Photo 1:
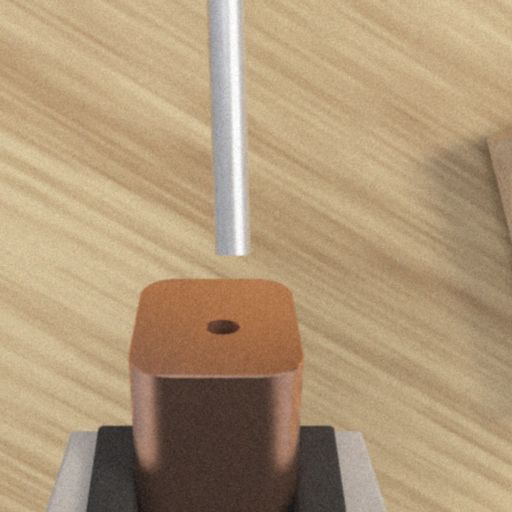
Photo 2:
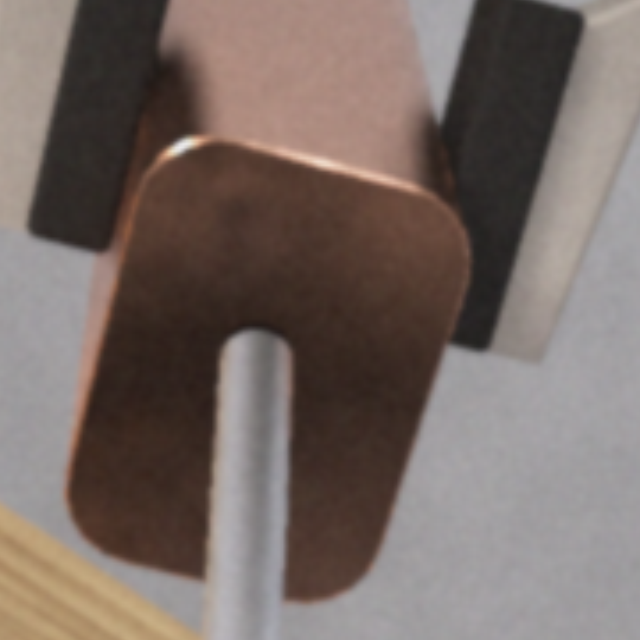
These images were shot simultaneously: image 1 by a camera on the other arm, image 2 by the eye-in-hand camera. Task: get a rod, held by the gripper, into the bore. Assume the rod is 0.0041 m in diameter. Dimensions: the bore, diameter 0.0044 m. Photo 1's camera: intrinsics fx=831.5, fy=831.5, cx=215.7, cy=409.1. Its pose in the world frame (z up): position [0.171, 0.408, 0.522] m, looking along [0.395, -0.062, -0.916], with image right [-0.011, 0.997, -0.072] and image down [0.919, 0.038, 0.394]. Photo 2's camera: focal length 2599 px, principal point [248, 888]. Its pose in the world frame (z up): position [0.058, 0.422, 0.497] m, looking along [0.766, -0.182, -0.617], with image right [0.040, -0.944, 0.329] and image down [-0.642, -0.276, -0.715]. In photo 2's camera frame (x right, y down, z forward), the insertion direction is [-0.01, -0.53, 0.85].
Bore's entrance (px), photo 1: [222, 327]
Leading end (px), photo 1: [233, 254]
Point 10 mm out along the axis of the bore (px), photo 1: [222, 251]
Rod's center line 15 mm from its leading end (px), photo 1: [228, 117]
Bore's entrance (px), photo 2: [256, 355]
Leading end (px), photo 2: [256, 359]
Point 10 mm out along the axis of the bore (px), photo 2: [258, 415]
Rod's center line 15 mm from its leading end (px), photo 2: [247, 535]
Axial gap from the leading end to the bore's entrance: 11.1 mm
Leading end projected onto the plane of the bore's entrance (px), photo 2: [254, 294]
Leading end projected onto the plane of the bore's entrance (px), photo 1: [232, 340]

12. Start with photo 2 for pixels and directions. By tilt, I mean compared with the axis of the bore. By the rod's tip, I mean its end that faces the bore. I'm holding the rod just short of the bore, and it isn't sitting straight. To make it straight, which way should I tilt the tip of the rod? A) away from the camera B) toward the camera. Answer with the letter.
A

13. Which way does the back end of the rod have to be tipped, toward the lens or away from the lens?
Toward the lens

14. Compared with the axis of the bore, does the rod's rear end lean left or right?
Left

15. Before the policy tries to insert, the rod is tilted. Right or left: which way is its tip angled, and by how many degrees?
Right, 3 degrees

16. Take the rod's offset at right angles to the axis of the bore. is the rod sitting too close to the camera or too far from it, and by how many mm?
too close to the camera, 3.9 mm

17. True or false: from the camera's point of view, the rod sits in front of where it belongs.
True
